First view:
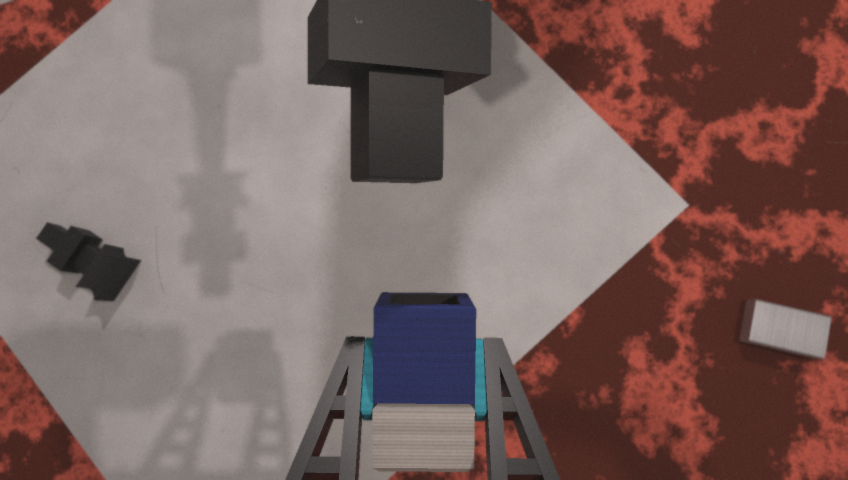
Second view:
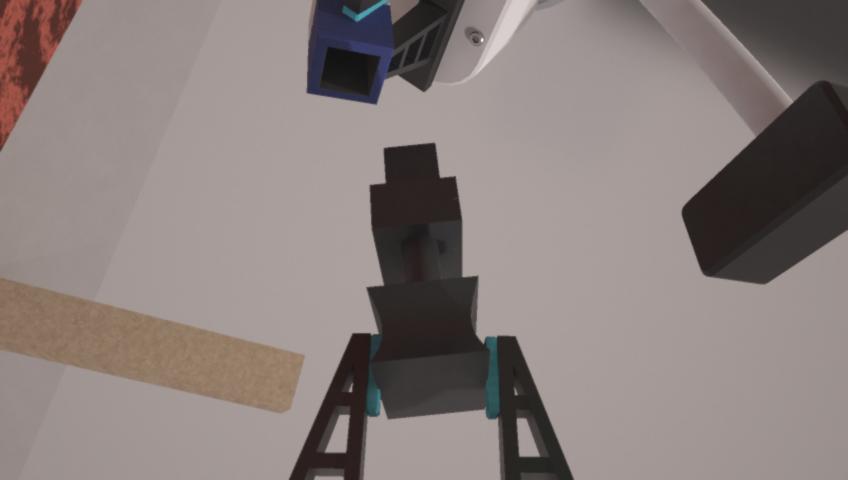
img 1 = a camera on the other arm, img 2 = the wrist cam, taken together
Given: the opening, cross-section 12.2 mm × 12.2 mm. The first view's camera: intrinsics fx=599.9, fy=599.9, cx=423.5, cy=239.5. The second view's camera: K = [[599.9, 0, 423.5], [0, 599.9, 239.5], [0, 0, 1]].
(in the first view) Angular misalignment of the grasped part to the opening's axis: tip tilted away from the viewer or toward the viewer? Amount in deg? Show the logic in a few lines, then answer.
If it were straight, the grasped part would be seen about 93° from end-on
It's seen about 93° from end-on
Its tail end leans 93 - 93 = 0°
Answer: 0°
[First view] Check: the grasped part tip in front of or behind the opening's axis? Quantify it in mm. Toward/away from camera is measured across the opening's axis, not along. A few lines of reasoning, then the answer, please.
The first view: tip at (395, 181), opening at (424, 298)
The second view: tip at (411, 161), opening at (349, 72)
Let g be the gap along the axis, d the offset away from the first view's camera, and s the offset to the right in the first view
s ≈ -5.3 mm
In the first view it looks 18.5 mm out along the axis: 0.99 g + 0.14 d = 18.5
In the second view it looks 13.6 mm across the axis (right is positive): -0.98 d + 0.2 s = 13.6
Solving: g = 20.8 mm, d = -15.0 mm
Answer: In front, 15.0 mm
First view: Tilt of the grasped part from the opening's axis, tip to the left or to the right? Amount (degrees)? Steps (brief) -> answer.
Tip at (395, 181)
20 mm back along its center line: (395, 53)
If it were straight, that would be at (396, 53)
The difference has a component of 0.5 px to the left
At about 6.39 px/mm, that's 0.5 / 6.39 = 0.1 mm
Its tail end leans asin(0.1 / 20) = 0° that way
Answer: 0°
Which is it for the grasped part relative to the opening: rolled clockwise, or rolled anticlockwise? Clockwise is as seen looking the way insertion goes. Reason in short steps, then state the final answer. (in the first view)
Across its tip, its midline runs from (360, 180) to (427, 181)
Matched to the opening, that would run from (359, 180) to (430, 181)
So it's rolled about 20° anticlockwise
Answer: Anticlockwise
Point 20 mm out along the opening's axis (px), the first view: (425, 190)
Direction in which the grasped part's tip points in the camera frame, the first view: [-0.01, 1.00, 0.05]
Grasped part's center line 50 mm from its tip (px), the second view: (431, 366)
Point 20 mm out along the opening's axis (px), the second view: (350, 134)
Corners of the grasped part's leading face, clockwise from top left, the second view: (384, 147), (434, 142), (435, 174), (389, 179)
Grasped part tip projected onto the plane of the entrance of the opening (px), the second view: (404, 99)
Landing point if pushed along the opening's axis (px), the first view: (393, 312)
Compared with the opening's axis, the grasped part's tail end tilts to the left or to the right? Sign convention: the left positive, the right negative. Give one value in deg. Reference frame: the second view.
0
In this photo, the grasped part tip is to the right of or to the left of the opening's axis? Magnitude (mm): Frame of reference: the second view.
Right, 13.0 mm
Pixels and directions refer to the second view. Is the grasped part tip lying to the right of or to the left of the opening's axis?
Right
